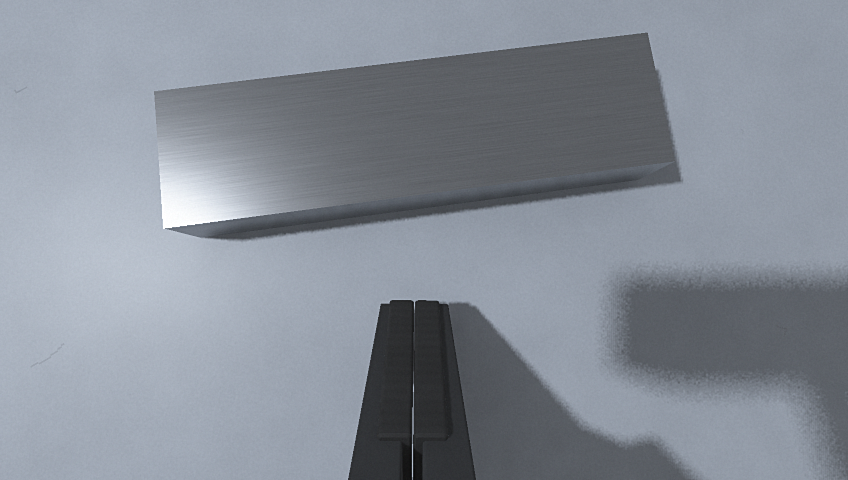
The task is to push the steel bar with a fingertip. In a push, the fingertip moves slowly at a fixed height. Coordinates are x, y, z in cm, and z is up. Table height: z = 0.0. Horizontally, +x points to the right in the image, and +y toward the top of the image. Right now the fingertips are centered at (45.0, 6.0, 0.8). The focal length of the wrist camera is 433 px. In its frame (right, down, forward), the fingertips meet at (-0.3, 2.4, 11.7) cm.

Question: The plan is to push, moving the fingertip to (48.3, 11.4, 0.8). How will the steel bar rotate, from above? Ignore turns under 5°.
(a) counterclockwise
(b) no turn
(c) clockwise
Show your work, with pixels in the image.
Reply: The push goes from (414, 329) to (529, 136).
In the image, it goes mostly up.
The center of mass is at (415, 139).
The push's line passes right of the center of mass.
Pushing up, right of the center of mass, turns it counterclockwise.
Answer: a

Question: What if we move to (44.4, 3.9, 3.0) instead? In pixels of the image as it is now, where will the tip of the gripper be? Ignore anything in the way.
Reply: (385, 437)
